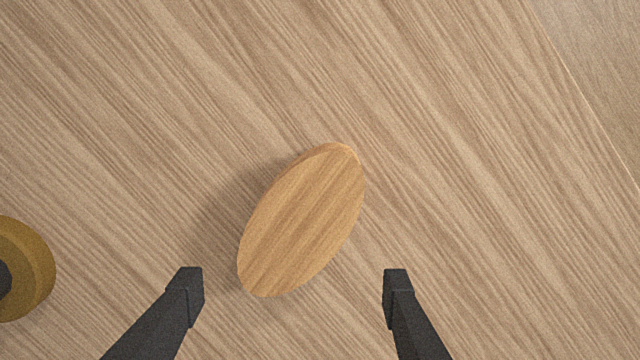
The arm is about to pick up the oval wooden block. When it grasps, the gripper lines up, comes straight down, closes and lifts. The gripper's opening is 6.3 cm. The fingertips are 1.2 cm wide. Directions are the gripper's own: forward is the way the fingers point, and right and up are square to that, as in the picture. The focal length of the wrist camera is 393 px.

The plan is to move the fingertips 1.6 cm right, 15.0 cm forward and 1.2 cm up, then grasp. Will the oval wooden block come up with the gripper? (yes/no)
no

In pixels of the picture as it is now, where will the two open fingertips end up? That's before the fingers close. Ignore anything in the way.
(286, 159) and (374, 160)
